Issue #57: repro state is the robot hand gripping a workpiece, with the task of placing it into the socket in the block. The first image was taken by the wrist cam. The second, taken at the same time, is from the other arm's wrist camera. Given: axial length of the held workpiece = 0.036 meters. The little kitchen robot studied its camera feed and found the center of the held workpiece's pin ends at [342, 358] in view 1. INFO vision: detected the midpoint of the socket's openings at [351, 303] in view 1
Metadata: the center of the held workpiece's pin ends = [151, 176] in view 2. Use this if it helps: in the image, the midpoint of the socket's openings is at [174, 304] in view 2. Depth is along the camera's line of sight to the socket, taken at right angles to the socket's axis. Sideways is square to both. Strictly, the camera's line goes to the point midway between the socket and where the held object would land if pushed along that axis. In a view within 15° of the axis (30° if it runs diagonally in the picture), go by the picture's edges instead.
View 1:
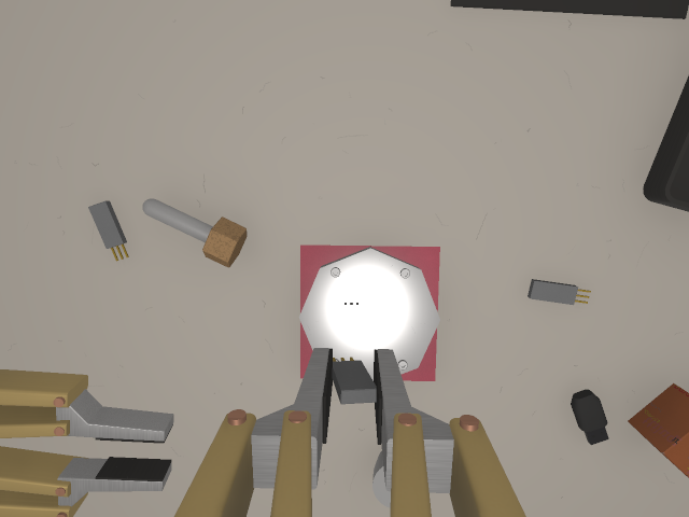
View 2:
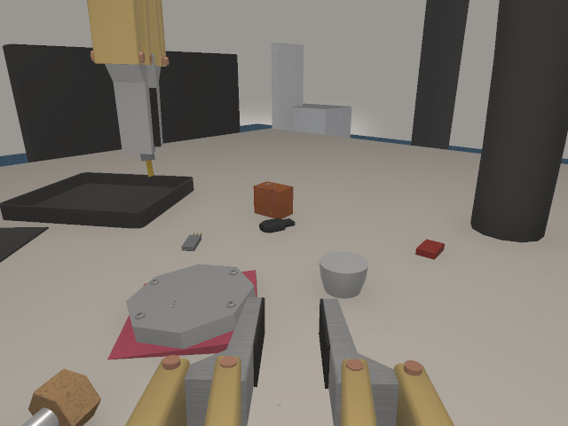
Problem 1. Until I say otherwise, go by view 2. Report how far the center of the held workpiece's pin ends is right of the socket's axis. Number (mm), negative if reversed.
2.6
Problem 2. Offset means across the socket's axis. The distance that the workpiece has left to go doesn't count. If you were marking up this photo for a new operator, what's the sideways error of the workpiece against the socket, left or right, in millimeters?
Right, 2.6 mm
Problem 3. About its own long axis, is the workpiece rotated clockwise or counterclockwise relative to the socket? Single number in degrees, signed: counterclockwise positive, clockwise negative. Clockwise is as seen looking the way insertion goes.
0
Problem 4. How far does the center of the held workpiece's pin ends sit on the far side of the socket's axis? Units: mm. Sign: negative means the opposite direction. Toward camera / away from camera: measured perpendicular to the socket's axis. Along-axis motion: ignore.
-3.6
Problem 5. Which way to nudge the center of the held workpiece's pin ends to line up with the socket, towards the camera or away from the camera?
Away
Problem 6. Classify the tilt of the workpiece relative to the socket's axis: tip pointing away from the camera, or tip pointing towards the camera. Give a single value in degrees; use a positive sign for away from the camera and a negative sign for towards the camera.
-10
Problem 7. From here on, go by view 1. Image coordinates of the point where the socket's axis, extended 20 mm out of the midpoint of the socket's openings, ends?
[351, 311]
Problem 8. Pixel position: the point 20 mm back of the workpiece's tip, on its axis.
[350, 377]
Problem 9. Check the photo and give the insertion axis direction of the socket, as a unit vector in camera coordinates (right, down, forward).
[0.03, -0.11, 0.99]
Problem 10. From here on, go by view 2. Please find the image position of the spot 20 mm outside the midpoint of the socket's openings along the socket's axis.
[167, 276]
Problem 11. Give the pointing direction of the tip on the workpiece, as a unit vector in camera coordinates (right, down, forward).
[0.12, 0.98, 0.17]
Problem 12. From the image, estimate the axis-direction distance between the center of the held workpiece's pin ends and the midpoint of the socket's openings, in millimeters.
83.7
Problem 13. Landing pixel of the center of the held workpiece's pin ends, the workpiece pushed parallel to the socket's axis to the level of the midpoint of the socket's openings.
[178, 305]
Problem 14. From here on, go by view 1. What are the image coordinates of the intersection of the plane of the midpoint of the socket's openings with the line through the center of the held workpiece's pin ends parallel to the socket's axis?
[346, 309]
